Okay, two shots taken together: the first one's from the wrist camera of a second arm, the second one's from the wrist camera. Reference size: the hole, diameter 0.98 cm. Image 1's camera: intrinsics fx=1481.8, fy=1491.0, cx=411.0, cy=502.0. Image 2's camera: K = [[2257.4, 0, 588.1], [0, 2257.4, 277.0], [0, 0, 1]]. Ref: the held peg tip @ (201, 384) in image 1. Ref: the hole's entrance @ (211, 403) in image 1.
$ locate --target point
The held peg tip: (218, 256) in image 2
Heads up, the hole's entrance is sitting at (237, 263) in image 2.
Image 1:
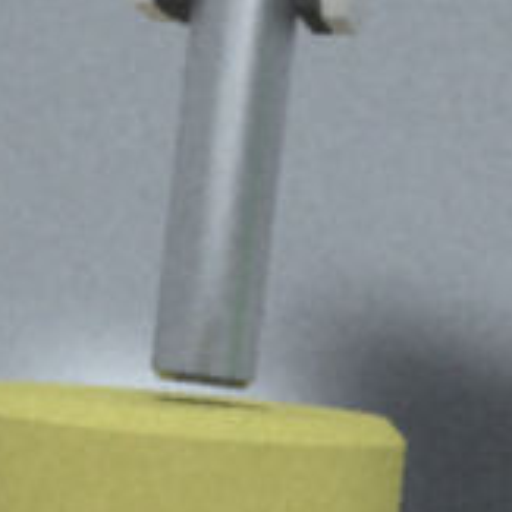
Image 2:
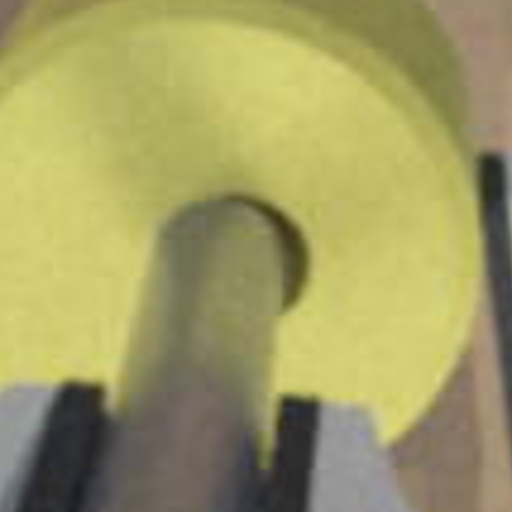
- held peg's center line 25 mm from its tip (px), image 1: (237, 78)
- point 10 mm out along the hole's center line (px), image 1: (221, 280)
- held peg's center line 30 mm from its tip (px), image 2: (185, 443)
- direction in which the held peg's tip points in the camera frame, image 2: [-0.09, -0.34, 0.93]
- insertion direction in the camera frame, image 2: [-0.07, -0.37, 0.93]
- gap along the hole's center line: 1.4 mm
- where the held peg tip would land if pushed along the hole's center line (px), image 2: (220, 249)
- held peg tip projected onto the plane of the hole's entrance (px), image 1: (200, 401)
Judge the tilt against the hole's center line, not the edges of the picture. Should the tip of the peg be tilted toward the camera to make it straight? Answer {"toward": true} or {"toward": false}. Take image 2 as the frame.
{"toward": true}
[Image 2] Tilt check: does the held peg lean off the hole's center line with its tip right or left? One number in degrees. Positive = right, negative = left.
-1
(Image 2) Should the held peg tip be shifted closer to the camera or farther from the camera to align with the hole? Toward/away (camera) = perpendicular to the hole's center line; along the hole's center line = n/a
farther
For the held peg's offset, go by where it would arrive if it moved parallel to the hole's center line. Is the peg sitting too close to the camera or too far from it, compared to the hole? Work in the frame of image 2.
Too close
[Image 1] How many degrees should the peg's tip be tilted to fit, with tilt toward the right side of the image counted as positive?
2°
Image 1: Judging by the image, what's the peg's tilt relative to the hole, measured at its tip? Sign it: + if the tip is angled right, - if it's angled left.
-2°
